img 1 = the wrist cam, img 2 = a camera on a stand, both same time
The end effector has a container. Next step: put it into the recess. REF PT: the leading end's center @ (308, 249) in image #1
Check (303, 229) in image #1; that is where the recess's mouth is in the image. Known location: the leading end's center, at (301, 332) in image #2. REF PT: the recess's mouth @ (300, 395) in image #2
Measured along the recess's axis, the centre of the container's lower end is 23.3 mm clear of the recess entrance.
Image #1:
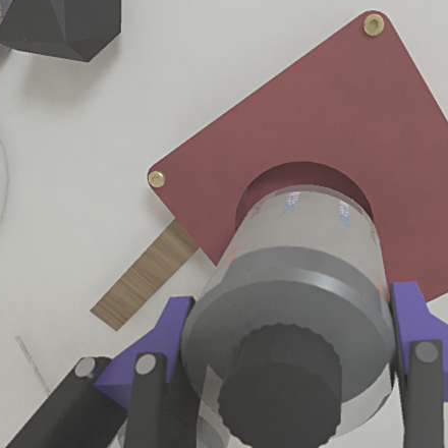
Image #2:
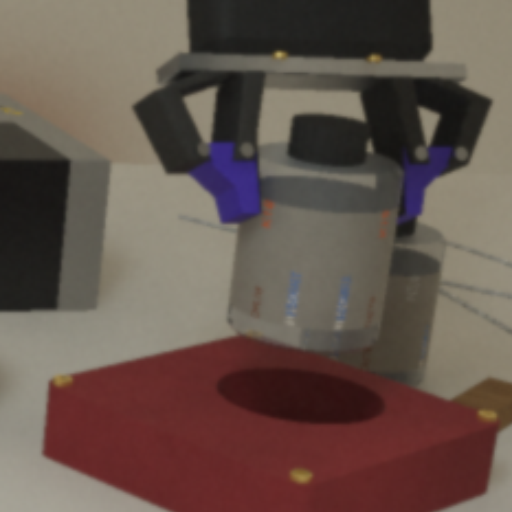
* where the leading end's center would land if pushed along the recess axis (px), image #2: (292, 397)
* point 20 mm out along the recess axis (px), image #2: (308, 339)
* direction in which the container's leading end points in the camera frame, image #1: [0.08, -0.36, 0.93]
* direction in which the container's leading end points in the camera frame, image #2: [-0.09, 0.92, 0.39]
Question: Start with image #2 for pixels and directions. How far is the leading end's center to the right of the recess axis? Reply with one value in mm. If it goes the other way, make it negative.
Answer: -2.8
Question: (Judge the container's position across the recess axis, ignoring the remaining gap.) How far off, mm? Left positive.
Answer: 2.8 mm
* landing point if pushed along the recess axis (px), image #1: (313, 224)
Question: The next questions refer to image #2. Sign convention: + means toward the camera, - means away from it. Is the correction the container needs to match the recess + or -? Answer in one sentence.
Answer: The correction is -.
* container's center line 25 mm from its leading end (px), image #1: (301, 287)
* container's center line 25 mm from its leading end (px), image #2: (311, 261)
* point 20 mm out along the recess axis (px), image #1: (298, 251)
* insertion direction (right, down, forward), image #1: [0.08, -0.36, 0.93]
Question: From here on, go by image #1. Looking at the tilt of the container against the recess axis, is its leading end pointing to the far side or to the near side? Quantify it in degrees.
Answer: 0°
